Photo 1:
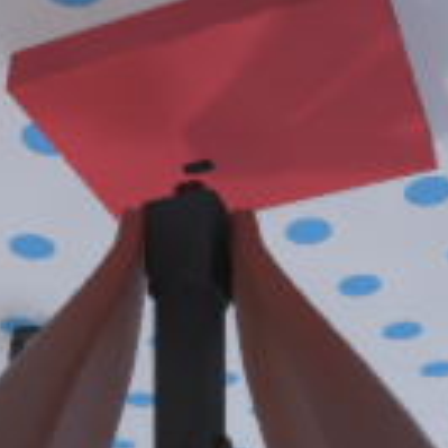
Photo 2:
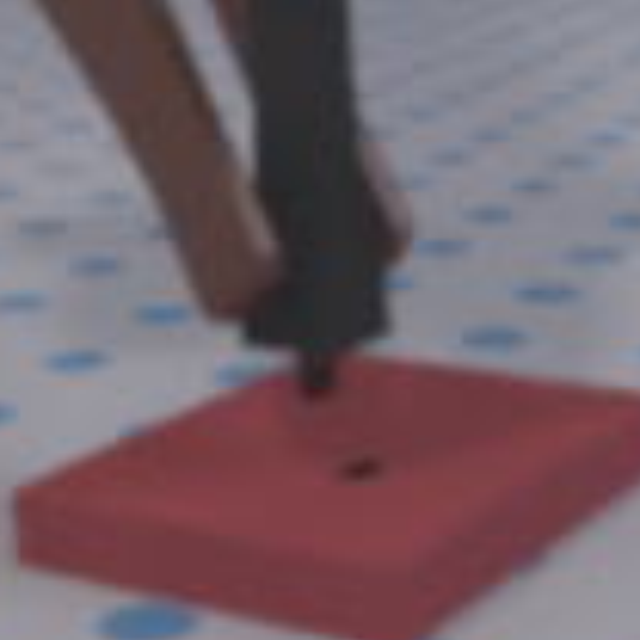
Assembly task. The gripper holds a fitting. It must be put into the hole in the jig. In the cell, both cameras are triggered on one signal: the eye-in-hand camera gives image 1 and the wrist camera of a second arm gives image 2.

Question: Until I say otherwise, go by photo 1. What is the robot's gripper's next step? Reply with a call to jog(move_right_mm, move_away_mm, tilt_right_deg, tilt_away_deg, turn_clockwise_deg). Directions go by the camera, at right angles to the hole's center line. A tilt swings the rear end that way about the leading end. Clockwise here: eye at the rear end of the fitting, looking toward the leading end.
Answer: jog(1.6, 4.9, 0, 0, -1)
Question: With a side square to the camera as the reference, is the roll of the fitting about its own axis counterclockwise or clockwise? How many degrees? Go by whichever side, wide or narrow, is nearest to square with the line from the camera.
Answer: Hard to tell from this view: probably between 7.0° counterclockwise and 49.0° counterclockwise. A closer look or another angle would help.
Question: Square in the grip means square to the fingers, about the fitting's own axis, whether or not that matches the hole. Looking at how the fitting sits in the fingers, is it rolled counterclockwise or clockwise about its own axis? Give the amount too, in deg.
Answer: Unclear from this view: somewhere between 4.0° clockwise and 38.0° counterclockwise. I'd look again from closer, or from another side.
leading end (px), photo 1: (189, 186)
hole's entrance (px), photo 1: (198, 167)
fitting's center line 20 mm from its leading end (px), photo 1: (189, 287)
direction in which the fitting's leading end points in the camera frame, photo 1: [0.00, -0.81, 0.59]
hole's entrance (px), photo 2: (359, 471)
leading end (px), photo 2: (318, 393)
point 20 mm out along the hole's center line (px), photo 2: (351, 290)
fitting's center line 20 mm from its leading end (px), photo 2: (309, 214)
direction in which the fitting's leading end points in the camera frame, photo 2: [0.05, 1.00, 0.05]
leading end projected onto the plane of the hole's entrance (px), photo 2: (322, 463)
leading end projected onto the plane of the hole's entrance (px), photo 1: (189, 150)
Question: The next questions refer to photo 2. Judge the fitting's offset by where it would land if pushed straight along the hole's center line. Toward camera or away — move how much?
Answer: 3.1 mm toward the camera.
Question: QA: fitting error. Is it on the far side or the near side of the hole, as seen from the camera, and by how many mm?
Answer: Far side, 3.1 mm
